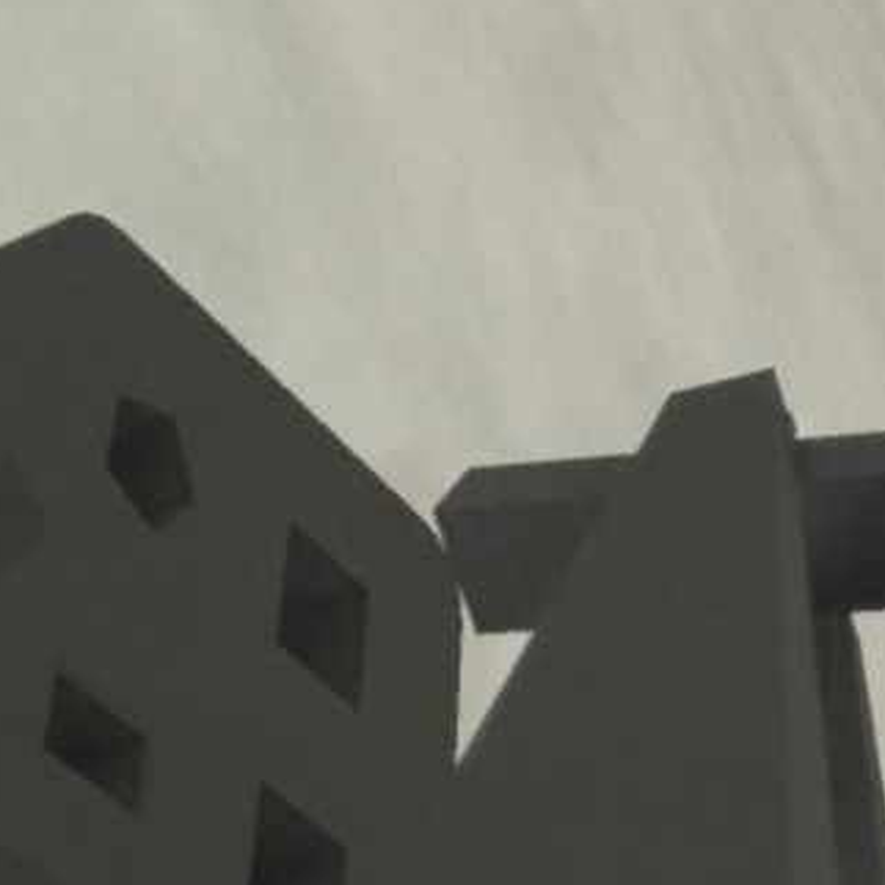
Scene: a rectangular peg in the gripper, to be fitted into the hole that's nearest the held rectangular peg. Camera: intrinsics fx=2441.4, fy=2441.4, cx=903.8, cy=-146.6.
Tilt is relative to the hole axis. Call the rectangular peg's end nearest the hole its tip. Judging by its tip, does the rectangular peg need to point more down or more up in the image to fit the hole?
down

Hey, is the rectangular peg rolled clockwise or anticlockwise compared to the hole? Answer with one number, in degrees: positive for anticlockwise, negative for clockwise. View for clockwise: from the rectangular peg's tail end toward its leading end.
-26.5

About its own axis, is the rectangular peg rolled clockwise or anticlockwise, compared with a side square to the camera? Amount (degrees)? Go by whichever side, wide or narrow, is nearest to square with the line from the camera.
31.0° anticlockwise

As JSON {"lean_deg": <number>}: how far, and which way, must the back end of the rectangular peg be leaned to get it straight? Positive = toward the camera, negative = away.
{"lean_deg": -8.1}

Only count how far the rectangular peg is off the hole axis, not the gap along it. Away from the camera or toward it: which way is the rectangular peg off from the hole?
away

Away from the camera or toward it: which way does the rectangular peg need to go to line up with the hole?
toward
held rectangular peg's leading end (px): (472, 550)
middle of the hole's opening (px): (102, 740)
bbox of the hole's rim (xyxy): [48, 667, 153, 813]
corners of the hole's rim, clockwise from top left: (63, 667), (153, 736), (141, 813), (48, 744)
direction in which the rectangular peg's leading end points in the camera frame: [-0.91, 0.17, 0.37]
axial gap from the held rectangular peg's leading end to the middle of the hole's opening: 33 mm
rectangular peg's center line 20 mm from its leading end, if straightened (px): (709, 459)
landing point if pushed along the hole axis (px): (100, 694)
